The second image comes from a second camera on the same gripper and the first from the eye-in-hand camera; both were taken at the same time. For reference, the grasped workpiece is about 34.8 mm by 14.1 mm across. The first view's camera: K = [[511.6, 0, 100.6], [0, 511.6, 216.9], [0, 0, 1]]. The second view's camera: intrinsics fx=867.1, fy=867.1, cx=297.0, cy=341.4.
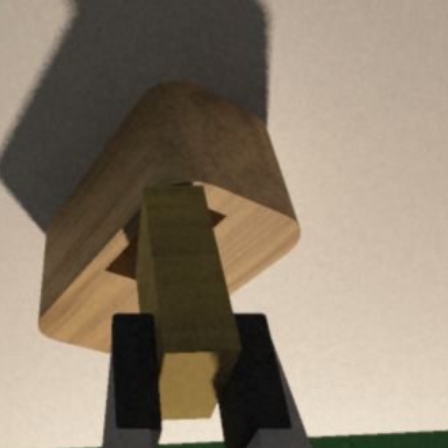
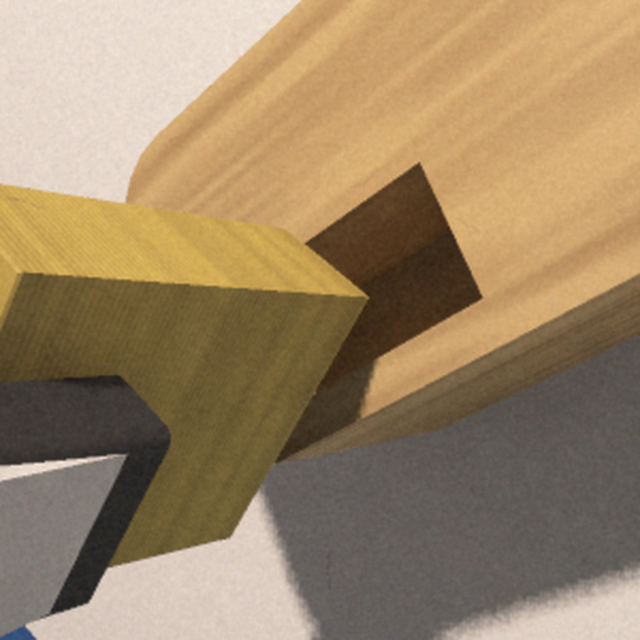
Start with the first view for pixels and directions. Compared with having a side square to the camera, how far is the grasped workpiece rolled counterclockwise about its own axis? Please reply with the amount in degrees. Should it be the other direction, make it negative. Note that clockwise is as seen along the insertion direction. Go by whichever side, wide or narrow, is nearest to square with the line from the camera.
-11
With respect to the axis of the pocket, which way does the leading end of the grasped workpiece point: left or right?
left
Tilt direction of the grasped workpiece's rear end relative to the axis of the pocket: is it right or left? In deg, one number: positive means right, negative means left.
2
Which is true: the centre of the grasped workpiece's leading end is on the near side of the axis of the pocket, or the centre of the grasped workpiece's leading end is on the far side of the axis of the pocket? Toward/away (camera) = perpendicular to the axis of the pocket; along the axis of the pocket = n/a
near side
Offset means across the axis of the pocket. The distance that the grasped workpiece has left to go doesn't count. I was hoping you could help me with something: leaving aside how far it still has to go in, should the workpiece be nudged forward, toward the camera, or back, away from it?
back
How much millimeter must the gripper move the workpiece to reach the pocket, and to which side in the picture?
1.5 mm to the left
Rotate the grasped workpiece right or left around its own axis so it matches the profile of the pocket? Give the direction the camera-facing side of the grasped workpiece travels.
right
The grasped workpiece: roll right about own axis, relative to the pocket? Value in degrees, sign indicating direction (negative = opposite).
-28
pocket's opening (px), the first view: [161, 244]
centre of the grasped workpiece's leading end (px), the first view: [165, 232]
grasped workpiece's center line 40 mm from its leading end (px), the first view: [189, 380]
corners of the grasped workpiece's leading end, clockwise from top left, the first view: [143, 186], [202, 184], [184, 270], [135, 271]
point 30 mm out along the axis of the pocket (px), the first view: [171, 342]
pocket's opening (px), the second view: [322, 310]
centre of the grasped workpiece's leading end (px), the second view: [259, 387]
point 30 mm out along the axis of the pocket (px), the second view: [126, 307]
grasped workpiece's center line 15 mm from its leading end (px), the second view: [162, 393]
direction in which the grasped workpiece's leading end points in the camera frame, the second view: [0.64, 0.00, 0.77]
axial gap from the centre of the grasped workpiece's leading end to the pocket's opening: 4.4 mm
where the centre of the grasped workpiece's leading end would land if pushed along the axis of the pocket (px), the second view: [282, 385]
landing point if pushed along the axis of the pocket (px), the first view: [164, 219]
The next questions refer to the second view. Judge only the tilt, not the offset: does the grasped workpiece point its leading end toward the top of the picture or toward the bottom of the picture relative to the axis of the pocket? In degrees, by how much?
down, 1°
